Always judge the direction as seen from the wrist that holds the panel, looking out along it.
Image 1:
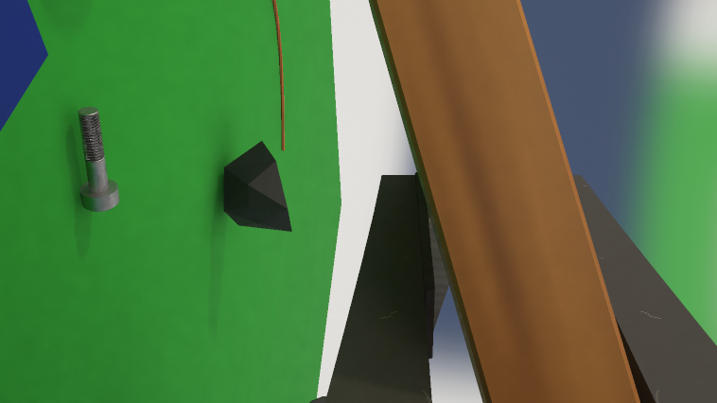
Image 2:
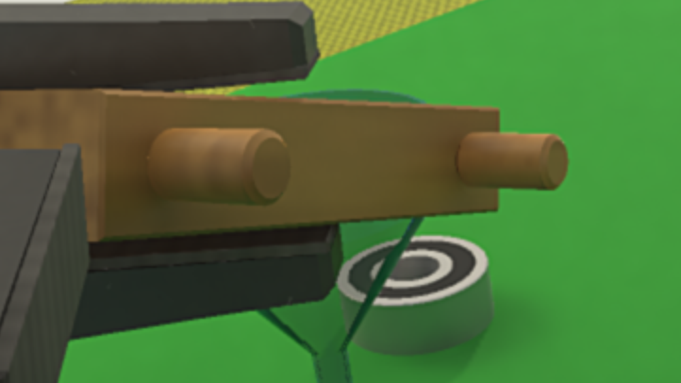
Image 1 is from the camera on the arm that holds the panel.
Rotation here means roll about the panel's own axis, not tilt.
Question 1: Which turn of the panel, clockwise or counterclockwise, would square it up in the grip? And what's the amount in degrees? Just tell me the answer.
Clockwise, 15.8°
